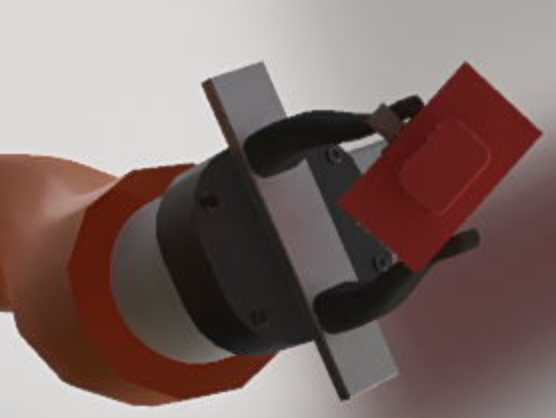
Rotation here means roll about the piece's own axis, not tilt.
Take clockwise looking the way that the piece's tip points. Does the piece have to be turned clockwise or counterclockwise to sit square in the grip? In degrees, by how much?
25° counterclockwise
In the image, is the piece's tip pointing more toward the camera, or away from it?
Toward
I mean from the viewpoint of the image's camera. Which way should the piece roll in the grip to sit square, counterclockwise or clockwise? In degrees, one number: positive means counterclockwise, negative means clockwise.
-25
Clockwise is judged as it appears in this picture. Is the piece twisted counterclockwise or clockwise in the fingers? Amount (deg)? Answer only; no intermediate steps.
25° counterclockwise
